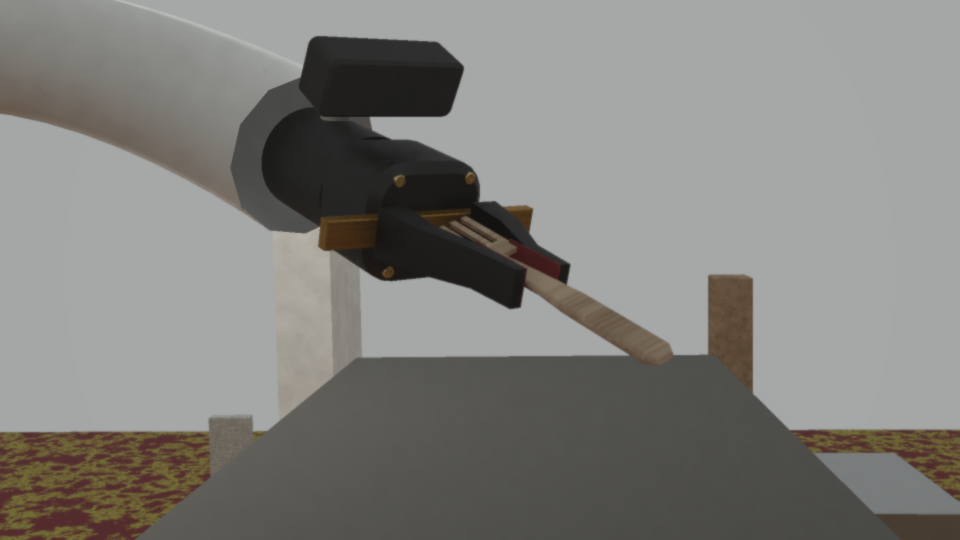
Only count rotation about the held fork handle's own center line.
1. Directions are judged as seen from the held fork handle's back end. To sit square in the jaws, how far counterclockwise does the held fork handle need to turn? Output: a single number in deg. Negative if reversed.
20
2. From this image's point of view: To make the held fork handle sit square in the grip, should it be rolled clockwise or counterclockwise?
Clockwise
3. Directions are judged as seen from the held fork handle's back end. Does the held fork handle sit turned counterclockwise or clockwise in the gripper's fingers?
Clockwise
